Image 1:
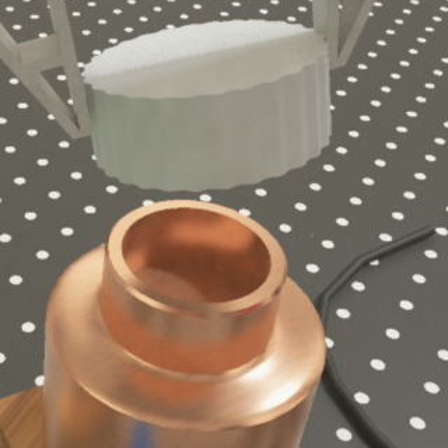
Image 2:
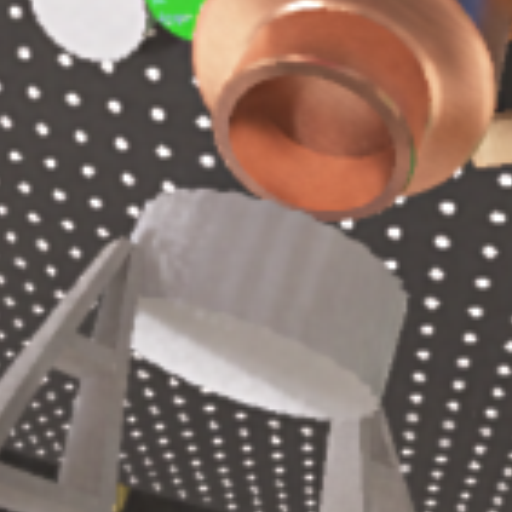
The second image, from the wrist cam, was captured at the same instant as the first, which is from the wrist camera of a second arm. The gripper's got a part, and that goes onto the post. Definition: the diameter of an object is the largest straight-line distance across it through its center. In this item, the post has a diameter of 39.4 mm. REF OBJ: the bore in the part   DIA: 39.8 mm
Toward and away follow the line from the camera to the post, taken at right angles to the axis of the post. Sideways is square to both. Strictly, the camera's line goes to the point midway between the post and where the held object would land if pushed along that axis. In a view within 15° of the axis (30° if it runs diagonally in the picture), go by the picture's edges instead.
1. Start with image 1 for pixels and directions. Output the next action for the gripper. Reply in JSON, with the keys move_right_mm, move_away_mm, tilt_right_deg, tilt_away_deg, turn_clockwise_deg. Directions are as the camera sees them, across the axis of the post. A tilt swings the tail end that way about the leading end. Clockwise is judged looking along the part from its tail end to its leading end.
{"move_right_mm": 0.9, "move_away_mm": 1.6, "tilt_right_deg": 14, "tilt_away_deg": -8, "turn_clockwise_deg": 0}
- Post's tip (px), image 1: x=195, y=252
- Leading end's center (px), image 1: x=209, y=140
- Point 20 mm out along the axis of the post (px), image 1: x=208, y=176
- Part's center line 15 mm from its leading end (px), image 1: x=202, y=66
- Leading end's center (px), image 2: x=271, y=267
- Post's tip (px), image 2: x=310, y=147
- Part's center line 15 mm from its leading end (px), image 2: x=241, y=352
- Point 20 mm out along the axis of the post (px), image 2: x=277, y=222
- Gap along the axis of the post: 29.4 mm
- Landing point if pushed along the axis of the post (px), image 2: x=319, y=150
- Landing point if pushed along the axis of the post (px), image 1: x=190, y=255
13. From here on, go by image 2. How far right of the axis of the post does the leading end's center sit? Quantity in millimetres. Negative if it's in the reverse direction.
1.8
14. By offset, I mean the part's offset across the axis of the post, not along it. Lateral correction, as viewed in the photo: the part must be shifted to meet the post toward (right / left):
Left
